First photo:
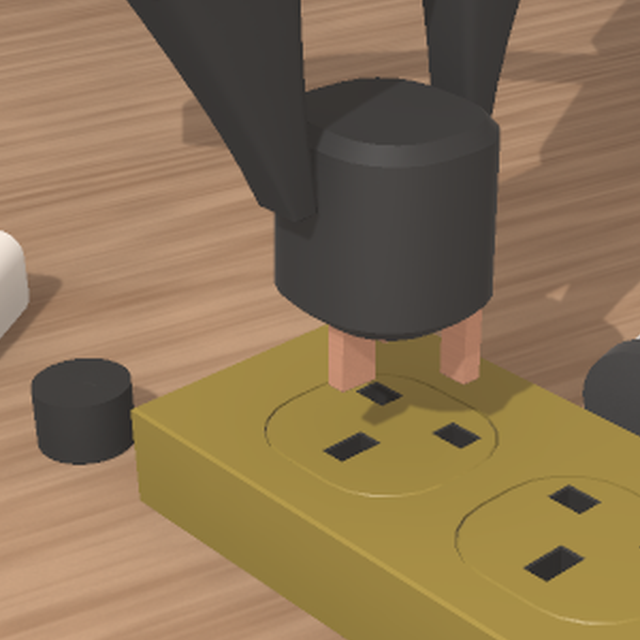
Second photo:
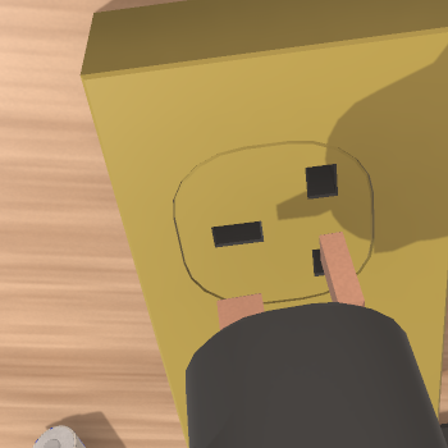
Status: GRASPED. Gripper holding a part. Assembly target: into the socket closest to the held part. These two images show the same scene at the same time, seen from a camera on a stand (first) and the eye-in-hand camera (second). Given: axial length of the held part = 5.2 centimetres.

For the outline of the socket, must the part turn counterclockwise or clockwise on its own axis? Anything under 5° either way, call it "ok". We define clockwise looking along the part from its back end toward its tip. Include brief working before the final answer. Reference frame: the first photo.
Across its tip, its midline runs from [335, 390] to [426, 353]
Matched to the socket, that would run from [335, 390] to [426, 353]
So it's rolled about 0°
=> ok
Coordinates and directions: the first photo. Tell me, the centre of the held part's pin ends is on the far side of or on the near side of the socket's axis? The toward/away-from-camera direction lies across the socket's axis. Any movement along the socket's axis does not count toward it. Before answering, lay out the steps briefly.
The first photo: tip at [381, 371], socket at [381, 432]
The second photo: tip at [281, 295], socket at [276, 229]
Let g be the gap along the axis, d the offset away from the first photo's camera, and s the offset to the right in the first photo
s ≈ 0.4 mm
In the first photo it looks 11.3 mm out along the axis: 0.85 g + 0.52 d = 11.3
In the second photo it looks 11.4 mm out along the axis: 0.73 g - 0.51 d + 0.46 s = 11.4
Solving: g = 14.3 mm, d = -1.6 mm
=> Near side
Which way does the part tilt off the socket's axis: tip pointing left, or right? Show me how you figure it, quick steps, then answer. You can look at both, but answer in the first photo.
Tip at [381, 371]
50 mm back along its center line: [387, 118]
If it were straight, that would be at [375, 122]
The difference has a component of 11.7 px right
At about 5.74 px/mm, that's 11.7 / 5.74 = 2.0 mm
Its back end leans asin(2.0 / 50) = 2° that way, so its tip points left
=> Left
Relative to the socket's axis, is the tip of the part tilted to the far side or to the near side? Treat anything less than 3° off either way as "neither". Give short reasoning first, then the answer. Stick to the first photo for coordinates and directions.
If it were straight, the part would be seen about 60° from end-on
It's seen about 62° from end-on
Its back end leans 62 - 60 = 2° to the far side, so its tip points to the near side
=> neither
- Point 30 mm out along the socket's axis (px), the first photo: [377, 293]
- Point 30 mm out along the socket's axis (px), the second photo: [296, 368]
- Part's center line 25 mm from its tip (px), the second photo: [309, 430]
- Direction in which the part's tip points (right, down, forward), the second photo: [-0.10, -0.54, 0.84]
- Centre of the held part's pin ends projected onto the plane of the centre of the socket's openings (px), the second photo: [272, 235]
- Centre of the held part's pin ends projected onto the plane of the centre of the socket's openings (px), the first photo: [383, 436]
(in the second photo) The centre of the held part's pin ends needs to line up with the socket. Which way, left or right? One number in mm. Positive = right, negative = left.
+0.8
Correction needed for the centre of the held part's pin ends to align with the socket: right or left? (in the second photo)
Right
